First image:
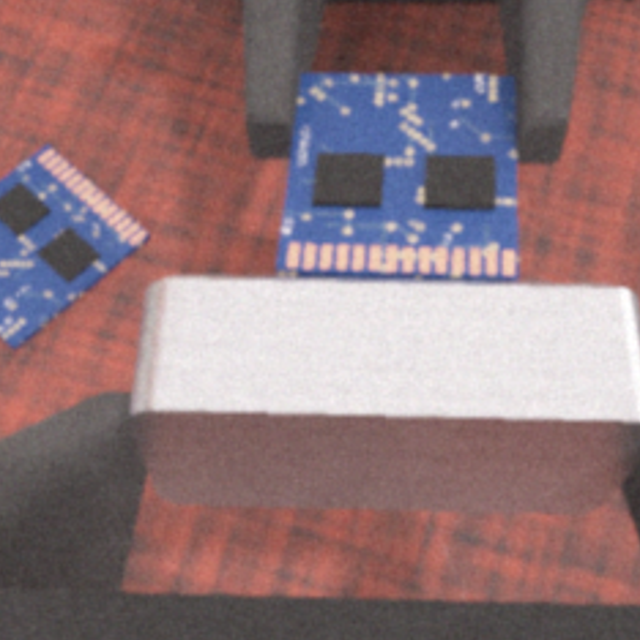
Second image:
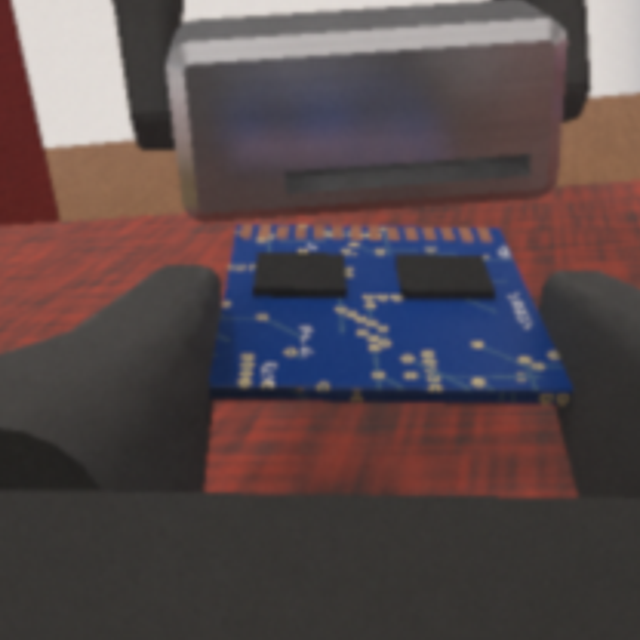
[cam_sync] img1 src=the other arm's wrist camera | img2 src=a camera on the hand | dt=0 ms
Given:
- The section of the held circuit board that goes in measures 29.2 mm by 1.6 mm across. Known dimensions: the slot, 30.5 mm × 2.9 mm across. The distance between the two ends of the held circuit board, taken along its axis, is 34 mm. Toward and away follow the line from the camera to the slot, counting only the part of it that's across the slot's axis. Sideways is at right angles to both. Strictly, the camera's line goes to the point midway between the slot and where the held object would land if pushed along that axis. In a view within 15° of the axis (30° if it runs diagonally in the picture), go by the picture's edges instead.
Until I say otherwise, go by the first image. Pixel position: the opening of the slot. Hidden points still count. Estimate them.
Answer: [340, 359]
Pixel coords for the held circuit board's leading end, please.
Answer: [395, 277]
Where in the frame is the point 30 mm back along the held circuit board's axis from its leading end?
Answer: [405, 99]
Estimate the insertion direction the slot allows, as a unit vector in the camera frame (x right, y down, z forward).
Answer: [-0.03, 0.89, -0.45]
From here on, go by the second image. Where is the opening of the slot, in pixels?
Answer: [408, 173]
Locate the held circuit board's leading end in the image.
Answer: [367, 232]
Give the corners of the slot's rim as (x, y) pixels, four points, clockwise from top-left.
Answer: [284, 171], [531, 153], [530, 176], [285, 193]
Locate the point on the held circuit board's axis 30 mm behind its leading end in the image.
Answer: [387, 369]
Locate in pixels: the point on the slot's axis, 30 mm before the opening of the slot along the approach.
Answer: [458, 277]
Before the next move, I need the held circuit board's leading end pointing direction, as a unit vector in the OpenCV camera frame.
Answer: [0.00, -0.43, 0.90]
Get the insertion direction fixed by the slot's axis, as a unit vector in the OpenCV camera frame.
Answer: [-0.07, -0.43, 0.90]
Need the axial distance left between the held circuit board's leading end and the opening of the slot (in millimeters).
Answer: 13 mm
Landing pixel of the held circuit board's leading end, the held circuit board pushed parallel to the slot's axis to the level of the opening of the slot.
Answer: [355, 191]
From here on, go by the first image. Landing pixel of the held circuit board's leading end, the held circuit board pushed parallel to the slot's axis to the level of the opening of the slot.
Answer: [397, 369]
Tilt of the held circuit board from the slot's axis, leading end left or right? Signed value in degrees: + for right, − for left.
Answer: -4
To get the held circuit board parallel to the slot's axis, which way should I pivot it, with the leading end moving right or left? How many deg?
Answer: Right, 4°
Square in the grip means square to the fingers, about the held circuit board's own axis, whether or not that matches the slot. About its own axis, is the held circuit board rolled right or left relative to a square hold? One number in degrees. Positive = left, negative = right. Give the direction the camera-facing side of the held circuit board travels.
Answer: 0
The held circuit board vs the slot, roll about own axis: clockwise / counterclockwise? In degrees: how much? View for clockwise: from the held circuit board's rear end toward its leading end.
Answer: Clockwise, 4°
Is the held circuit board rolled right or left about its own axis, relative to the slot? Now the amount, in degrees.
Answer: Left, 4°
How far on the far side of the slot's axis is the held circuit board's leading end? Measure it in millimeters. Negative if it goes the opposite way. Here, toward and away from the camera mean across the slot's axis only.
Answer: 2
